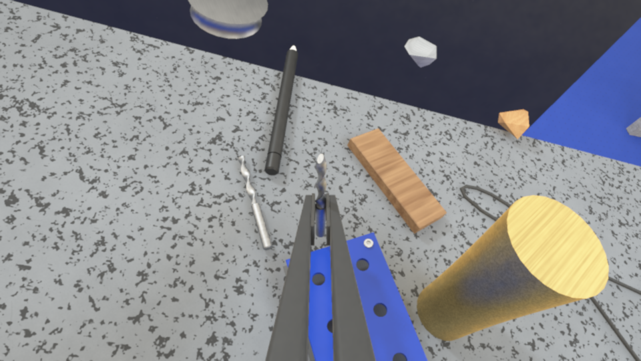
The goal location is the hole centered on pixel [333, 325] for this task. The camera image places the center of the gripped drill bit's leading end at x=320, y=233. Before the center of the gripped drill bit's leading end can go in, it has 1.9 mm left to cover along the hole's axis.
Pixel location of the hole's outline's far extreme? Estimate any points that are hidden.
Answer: x=334, y=318

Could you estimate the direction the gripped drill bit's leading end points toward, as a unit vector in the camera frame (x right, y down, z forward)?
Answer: [0.00, 0.58, 0.81]

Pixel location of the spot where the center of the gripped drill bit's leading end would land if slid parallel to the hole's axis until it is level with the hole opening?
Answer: x=320, y=234

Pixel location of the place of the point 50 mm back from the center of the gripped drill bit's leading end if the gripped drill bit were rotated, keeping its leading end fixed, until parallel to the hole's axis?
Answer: x=319, y=190

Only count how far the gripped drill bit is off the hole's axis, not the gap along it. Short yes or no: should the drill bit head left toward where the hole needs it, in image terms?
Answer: No

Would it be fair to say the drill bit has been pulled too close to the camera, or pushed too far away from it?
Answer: pushed

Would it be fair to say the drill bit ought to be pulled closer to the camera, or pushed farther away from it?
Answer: pulled

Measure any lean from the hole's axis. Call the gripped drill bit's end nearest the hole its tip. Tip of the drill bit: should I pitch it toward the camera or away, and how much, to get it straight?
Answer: Away, 6°

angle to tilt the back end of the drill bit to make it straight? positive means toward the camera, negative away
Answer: +6°
